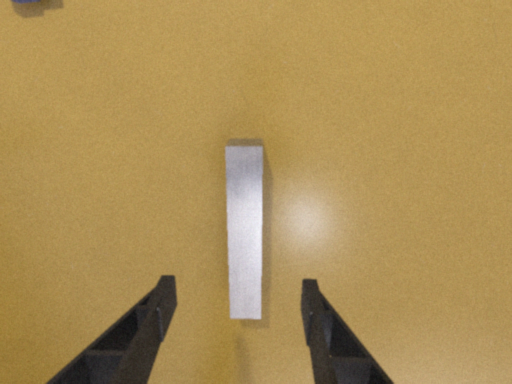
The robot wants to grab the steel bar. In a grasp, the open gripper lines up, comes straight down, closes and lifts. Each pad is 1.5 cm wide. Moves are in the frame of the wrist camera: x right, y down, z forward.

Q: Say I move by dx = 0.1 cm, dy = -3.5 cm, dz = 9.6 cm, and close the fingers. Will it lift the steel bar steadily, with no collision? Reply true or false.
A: true

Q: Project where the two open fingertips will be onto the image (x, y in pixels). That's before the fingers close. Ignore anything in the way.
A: [207, 210] and [286, 212]

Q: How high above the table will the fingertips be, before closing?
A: 1.2 cm

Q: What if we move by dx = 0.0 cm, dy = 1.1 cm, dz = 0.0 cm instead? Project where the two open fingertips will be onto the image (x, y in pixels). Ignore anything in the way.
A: [176, 311] and [301, 314]

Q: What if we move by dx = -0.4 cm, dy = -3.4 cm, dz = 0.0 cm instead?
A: [168, 224] and [292, 227]
